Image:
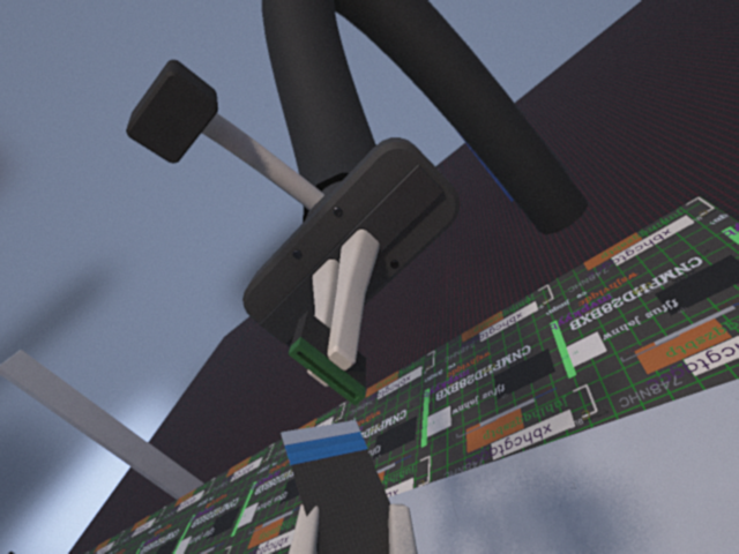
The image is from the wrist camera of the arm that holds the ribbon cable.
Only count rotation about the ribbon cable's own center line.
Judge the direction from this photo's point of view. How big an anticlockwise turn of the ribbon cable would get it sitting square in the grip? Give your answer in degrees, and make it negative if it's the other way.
25

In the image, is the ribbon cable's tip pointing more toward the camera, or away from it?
Away

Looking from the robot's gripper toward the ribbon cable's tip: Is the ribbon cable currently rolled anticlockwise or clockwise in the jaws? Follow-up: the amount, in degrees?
25° clockwise
